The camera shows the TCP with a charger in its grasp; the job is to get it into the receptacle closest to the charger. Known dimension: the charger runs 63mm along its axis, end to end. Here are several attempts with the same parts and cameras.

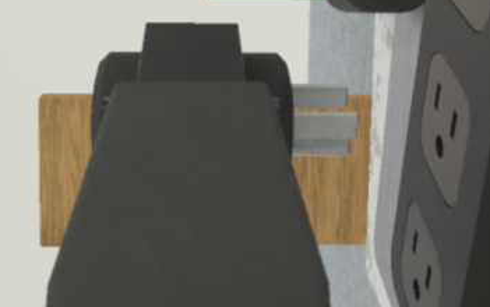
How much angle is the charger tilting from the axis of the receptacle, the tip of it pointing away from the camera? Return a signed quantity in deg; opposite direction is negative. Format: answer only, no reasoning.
0
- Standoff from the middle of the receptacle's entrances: 24 mm

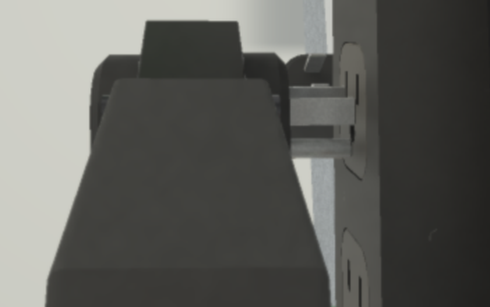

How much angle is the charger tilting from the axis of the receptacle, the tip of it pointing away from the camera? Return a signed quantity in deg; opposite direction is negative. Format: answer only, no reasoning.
-2
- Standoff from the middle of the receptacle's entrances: 1 mm

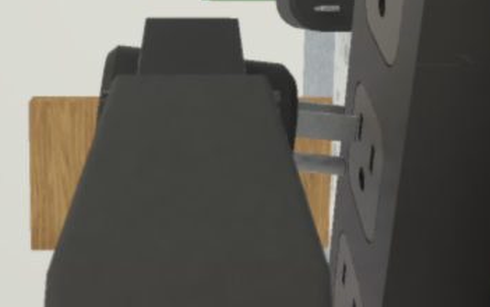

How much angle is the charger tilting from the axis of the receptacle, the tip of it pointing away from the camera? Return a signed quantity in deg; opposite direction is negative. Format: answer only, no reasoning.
4
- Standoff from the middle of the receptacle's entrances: 3 mm

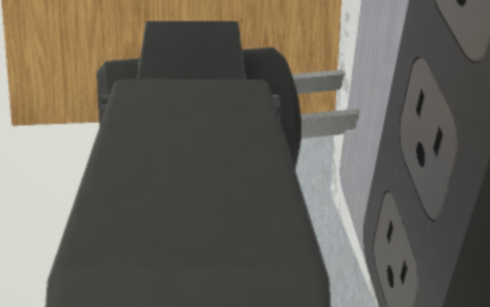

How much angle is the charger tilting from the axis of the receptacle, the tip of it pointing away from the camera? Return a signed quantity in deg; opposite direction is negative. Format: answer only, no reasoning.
4
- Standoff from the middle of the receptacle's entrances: 15 mm

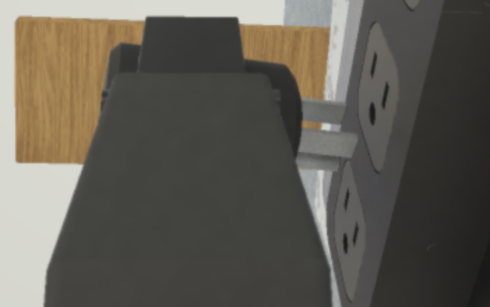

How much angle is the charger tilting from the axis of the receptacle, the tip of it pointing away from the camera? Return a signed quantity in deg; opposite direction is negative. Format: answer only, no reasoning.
6
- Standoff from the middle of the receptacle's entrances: 8 mm

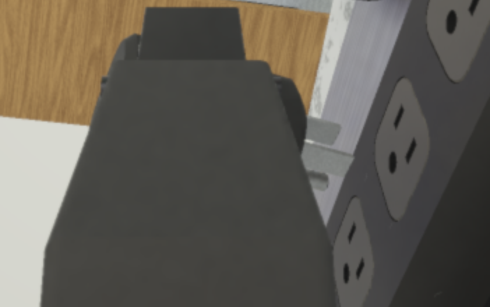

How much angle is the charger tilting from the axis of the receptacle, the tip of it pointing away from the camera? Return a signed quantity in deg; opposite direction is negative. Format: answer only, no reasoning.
9
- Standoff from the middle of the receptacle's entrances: 19 mm

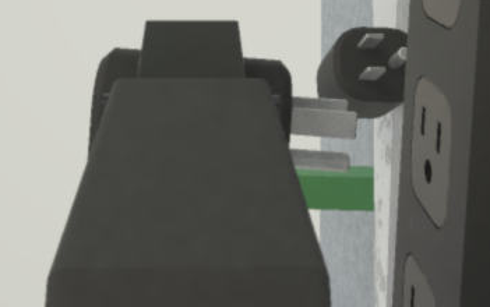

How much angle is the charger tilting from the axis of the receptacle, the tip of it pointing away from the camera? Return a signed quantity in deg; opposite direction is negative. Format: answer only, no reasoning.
-1
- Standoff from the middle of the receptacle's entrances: 20 mm

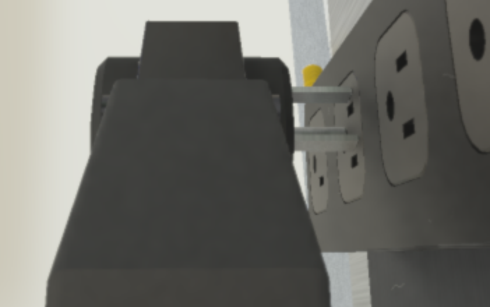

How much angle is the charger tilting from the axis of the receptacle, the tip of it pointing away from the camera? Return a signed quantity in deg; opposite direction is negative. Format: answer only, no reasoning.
0
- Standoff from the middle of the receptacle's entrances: 0 mm
